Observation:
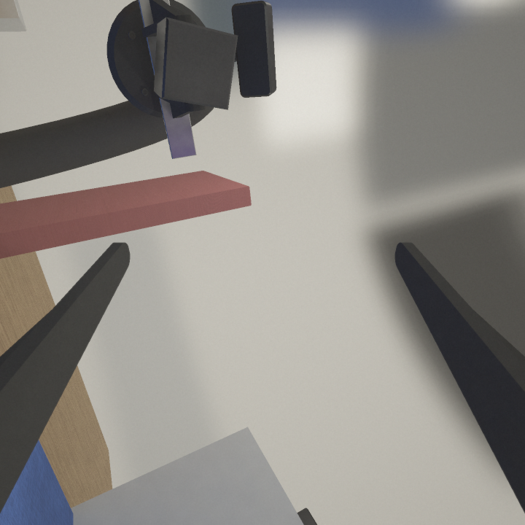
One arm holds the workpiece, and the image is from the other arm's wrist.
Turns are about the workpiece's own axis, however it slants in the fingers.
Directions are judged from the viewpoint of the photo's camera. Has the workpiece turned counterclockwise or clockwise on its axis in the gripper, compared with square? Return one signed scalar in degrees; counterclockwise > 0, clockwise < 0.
-16.2
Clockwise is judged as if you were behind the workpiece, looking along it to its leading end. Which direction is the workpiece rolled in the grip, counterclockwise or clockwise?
Counterclockwise
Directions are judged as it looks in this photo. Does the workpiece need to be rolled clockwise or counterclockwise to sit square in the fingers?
Counterclockwise
